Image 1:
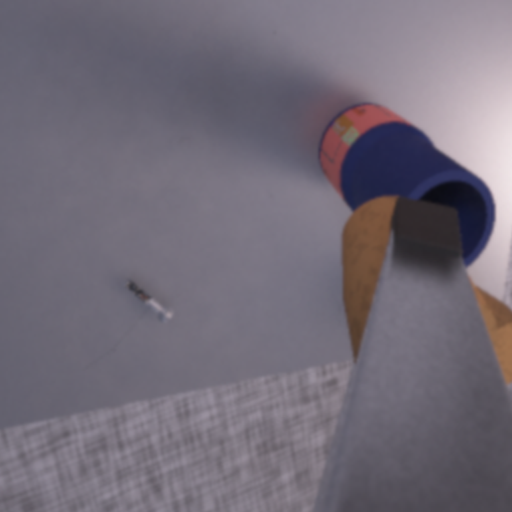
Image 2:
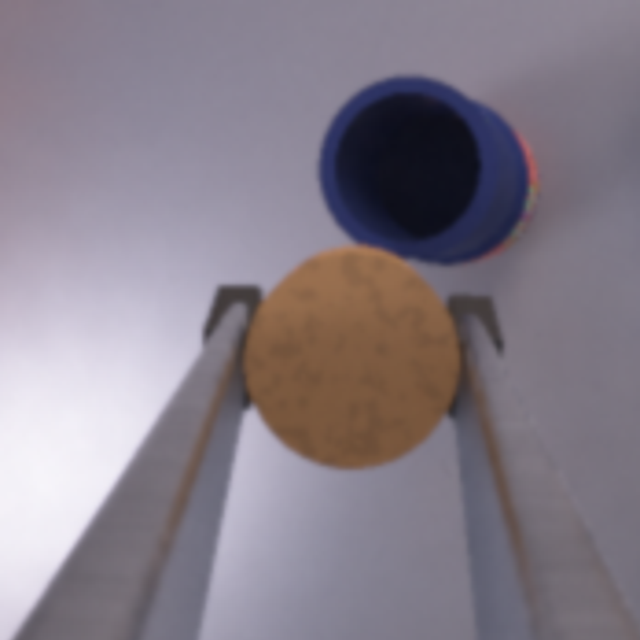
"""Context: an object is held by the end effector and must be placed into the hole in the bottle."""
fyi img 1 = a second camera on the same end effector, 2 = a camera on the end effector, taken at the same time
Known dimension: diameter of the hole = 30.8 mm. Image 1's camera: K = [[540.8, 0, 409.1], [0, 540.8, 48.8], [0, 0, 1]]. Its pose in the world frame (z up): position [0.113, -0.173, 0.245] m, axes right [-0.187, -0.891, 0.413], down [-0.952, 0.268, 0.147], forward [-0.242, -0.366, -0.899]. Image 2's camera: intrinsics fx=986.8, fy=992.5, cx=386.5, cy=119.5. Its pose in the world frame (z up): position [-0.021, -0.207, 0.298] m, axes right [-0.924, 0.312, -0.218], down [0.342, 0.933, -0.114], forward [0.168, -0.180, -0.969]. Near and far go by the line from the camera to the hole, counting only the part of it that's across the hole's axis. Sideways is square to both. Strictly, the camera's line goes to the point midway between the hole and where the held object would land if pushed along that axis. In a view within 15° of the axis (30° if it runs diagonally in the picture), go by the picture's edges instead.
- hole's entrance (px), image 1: (447, 225)
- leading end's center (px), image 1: (382, 230)
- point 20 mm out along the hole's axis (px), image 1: (479, 255)
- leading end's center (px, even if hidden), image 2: (354, 316)
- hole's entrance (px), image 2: (406, 166)
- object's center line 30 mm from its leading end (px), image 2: (353, 347)
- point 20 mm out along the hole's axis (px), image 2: (385, 159)
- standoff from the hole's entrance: 13.7 mm
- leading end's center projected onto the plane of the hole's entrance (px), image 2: (371, 311)
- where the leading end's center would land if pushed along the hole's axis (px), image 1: (366, 210)
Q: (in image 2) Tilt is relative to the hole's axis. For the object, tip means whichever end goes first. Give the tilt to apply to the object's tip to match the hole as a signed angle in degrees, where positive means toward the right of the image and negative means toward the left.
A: +14°
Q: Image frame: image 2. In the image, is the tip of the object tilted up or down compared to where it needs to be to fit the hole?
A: up
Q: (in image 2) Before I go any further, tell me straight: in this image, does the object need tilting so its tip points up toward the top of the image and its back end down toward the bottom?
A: No
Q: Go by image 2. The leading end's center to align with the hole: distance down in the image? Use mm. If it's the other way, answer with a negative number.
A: -29.2
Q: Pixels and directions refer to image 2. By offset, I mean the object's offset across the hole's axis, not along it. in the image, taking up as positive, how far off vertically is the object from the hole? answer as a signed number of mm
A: -29.2 mm
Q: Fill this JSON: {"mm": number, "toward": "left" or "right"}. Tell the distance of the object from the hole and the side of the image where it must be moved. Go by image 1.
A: {"mm": 14.9, "toward": "right"}
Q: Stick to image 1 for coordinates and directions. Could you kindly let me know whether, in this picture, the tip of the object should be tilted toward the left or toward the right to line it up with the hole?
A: The tip should be tilted toward the left.
